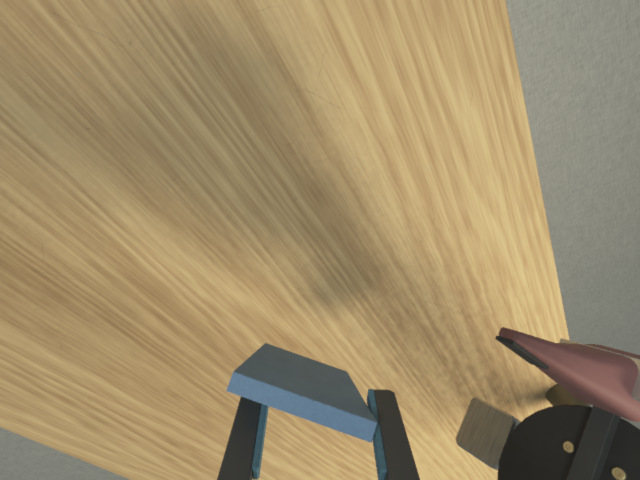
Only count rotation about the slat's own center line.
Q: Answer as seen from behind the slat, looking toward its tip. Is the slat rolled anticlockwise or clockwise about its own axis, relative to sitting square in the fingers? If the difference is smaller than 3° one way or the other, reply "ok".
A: Clockwise
